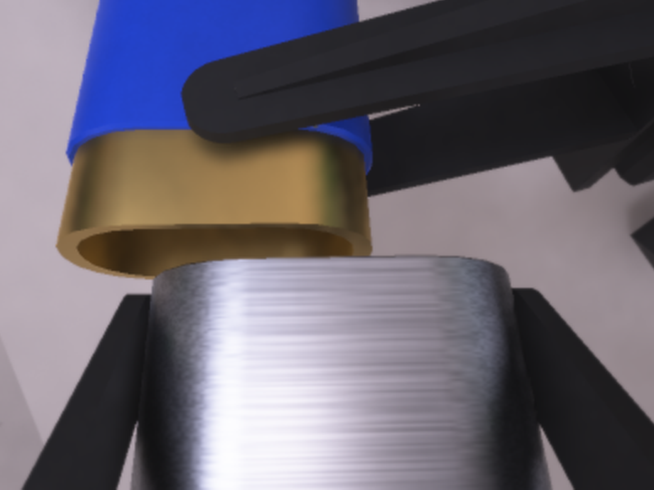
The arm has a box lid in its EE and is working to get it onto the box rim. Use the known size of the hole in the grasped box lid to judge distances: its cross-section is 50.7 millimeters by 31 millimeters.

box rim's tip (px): x=218, y=255
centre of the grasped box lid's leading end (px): x=329, y=284
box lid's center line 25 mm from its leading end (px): x=337, y=473
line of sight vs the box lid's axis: 78 deg
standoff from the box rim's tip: 4.9 mm
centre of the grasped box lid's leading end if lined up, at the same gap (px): x=216, y=286
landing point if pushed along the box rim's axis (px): x=327, y=253
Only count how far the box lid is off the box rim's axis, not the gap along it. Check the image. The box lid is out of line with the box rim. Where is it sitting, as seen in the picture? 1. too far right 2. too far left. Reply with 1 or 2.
1
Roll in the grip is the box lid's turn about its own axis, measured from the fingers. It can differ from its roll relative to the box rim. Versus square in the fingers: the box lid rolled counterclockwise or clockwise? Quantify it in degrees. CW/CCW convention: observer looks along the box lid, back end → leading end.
0 deg
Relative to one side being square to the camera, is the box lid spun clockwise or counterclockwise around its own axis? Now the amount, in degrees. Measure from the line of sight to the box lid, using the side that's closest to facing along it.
clockwise, 5 deg
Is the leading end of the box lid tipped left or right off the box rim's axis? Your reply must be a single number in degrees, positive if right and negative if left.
0
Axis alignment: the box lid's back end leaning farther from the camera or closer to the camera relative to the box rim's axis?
farther
